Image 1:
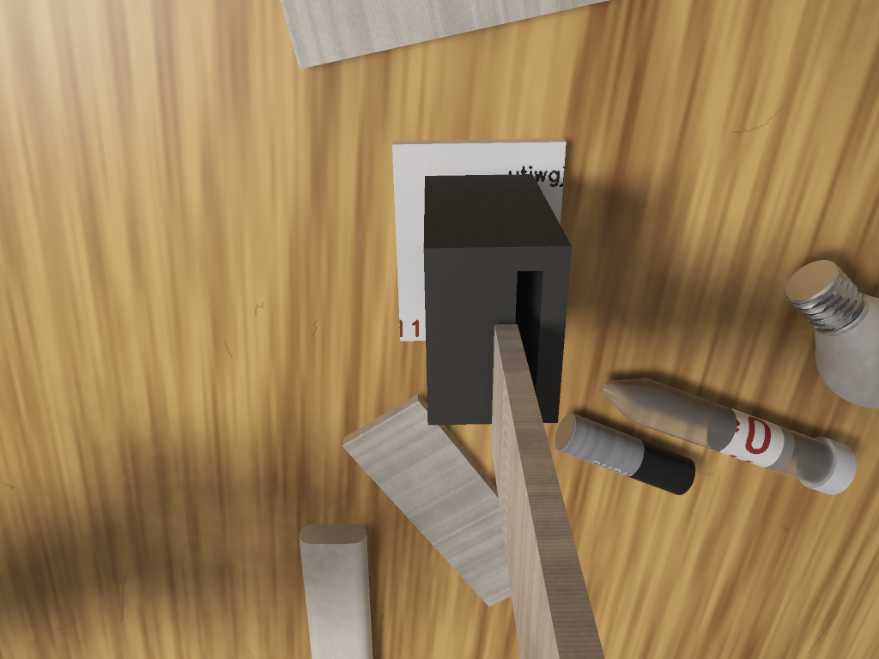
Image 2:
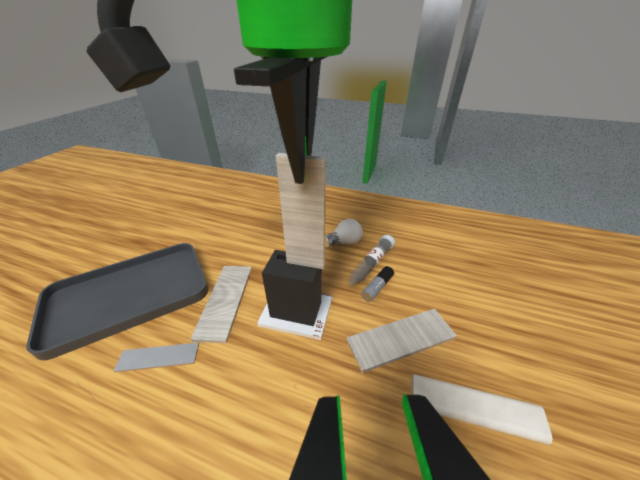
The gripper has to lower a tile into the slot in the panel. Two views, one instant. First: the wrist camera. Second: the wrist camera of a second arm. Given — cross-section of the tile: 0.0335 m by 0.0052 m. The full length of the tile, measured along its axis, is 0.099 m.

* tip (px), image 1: (503, 387)

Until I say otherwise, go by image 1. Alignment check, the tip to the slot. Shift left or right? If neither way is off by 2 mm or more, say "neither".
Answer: right

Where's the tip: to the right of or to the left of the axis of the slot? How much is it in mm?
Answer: 7.7 mm left
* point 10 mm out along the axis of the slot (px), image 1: (532, 360)

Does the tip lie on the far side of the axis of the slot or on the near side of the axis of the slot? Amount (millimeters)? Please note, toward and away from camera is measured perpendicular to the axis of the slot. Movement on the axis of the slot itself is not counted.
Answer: 10.4 mm to the far side
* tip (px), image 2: (305, 264)
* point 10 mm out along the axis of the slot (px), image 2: (294, 251)

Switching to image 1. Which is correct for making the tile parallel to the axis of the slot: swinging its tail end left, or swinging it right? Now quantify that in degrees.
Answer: 0 degrees
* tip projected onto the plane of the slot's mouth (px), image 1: (503, 384)
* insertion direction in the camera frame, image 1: [-0.01, -0.45, 0.89]
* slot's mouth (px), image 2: (294, 259)
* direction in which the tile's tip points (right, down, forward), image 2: [0.00, 0.78, 0.62]
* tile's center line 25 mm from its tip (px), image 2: (304, 242)
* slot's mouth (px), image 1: (526, 339)
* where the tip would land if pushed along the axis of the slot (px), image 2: (305, 265)
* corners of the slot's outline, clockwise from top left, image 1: (517, 271), (543, 270), (535, 401), (511, 402)
